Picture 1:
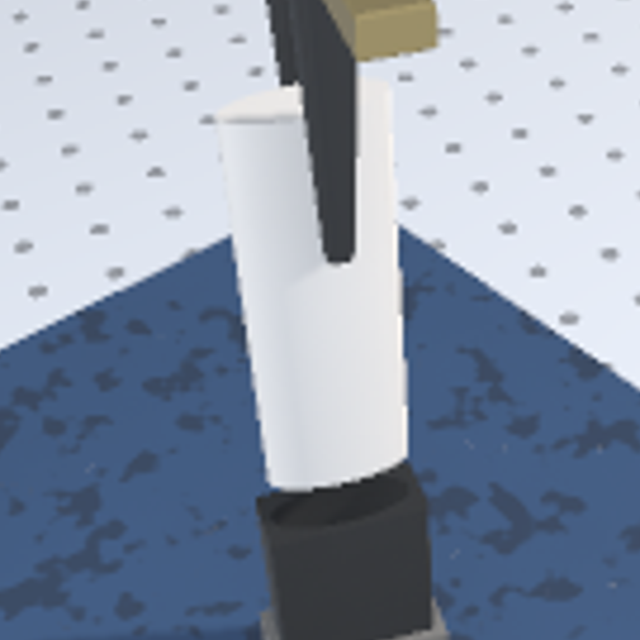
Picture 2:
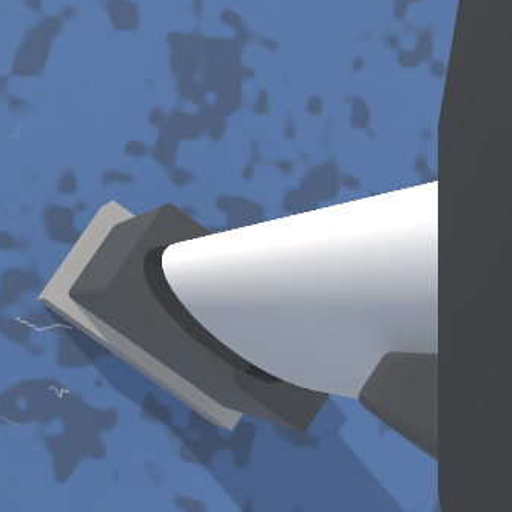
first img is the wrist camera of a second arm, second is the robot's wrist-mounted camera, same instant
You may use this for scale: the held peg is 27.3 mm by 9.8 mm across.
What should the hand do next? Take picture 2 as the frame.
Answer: It's lined up and straight, so push it straight in.
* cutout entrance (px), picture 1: (341, 502)
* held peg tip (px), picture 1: (339, 464)
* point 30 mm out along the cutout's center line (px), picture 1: (330, 384)
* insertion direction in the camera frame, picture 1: [0.02, 0.68, 0.74]
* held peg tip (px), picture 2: (257, 317)
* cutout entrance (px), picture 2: (235, 318)
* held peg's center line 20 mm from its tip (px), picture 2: (315, 319)
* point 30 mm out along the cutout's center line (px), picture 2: (316, 320)
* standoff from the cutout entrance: 10.0 mm
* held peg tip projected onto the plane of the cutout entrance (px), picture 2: (234, 317)
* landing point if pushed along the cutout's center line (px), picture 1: (342, 502)
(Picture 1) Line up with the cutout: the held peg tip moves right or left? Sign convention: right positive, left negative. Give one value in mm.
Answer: -0.2
